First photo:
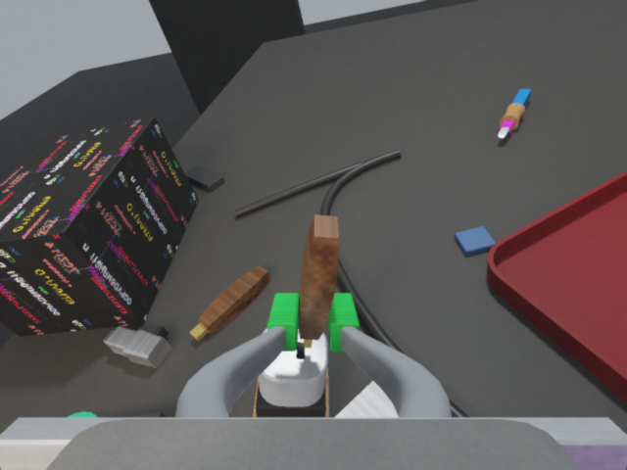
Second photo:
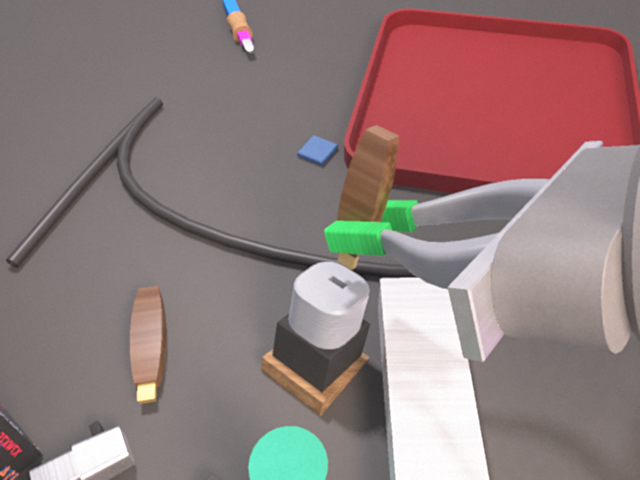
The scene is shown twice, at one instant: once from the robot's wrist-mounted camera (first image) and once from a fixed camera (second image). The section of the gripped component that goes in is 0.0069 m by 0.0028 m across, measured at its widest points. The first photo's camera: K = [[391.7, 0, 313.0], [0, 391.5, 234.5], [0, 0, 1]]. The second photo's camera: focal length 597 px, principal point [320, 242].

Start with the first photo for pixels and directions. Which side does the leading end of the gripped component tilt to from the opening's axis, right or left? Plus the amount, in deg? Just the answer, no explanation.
Left, 3 degrees

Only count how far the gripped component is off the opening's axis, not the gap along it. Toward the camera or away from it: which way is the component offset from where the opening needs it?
Toward

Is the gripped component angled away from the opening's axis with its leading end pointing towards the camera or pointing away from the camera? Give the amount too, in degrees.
0 degrees
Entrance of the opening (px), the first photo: [300, 350]
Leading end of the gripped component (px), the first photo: [307, 340]
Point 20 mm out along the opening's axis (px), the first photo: [302, 318]
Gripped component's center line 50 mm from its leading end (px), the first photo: [323, 240]
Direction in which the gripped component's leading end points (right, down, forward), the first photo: [-0.10, 0.74, 0.67]
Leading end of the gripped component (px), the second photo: [346, 264]
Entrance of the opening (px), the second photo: [337, 282]
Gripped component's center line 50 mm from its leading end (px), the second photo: [378, 147]
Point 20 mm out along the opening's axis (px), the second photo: [346, 241]
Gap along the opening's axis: 8.2 mm
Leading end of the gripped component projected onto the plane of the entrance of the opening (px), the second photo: [342, 280]
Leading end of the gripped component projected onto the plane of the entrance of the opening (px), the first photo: [306, 352]

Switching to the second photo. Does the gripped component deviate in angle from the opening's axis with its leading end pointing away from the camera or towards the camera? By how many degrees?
Towards, 3 degrees

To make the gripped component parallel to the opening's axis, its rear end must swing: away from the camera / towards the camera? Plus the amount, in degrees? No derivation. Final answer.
Towards, 3 degrees
